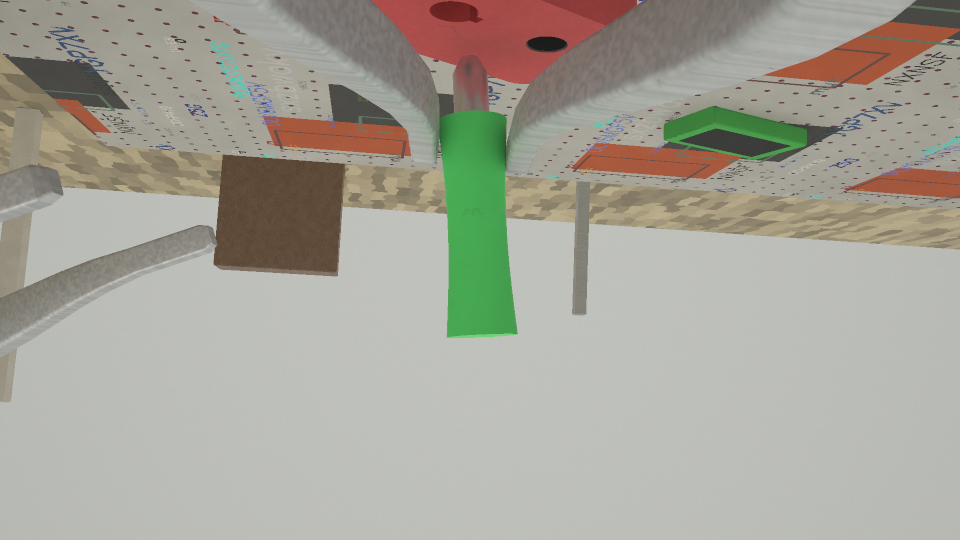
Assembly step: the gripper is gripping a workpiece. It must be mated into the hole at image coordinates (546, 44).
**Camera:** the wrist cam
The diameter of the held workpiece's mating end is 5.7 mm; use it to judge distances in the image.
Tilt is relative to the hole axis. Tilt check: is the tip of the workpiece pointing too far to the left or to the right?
left
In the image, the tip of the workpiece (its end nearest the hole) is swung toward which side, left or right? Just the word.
left
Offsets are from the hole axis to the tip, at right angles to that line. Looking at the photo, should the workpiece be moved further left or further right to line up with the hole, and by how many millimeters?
Further right, 13 mm
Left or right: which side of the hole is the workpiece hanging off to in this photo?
left
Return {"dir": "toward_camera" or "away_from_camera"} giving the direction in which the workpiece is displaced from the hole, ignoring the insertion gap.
{"dir": "toward_camera"}
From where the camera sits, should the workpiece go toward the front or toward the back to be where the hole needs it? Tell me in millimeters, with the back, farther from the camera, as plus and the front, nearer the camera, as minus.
+3 mm
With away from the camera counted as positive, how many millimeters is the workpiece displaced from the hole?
-3 mm
